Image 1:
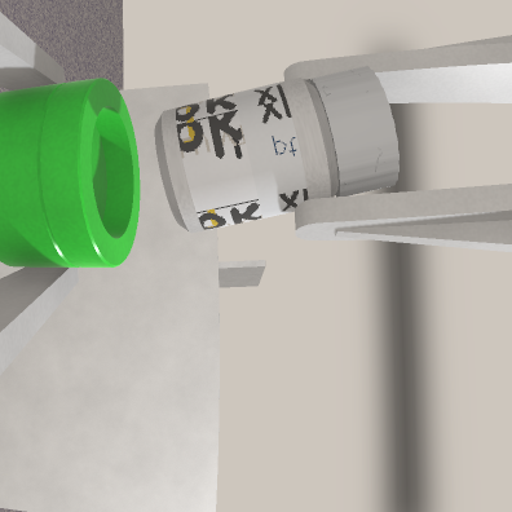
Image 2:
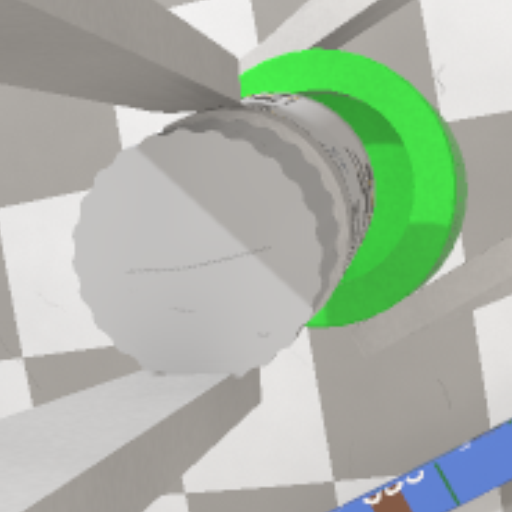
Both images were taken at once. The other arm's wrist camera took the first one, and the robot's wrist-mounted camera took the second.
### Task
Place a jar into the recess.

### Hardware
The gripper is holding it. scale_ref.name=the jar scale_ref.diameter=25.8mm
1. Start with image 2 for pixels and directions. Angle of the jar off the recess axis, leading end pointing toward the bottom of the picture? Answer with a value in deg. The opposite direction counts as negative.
-9
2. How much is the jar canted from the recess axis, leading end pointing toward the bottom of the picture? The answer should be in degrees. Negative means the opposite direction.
-9
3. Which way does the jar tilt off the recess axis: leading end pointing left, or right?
Left
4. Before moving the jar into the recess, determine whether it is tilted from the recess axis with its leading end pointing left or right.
Left
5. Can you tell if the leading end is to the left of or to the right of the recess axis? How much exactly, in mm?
2.8 mm left
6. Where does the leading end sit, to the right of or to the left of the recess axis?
Left
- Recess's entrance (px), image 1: (114, 172)
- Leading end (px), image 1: (170, 173)
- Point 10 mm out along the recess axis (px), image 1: (161, 168)
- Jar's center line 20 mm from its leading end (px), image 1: (264, 152)
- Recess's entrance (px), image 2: (316, 188)
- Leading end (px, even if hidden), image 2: (279, 189)
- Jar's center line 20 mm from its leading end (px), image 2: (247, 214)
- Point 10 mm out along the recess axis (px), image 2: (301, 186)
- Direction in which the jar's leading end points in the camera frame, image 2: [0.17, -0.23, 0.96]
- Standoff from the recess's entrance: 11.1 mm
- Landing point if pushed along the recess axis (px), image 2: (296, 190)
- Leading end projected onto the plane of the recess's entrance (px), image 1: (119, 177)
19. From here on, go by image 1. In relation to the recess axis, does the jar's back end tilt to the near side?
No
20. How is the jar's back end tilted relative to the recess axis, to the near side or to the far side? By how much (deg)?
3° to the far side
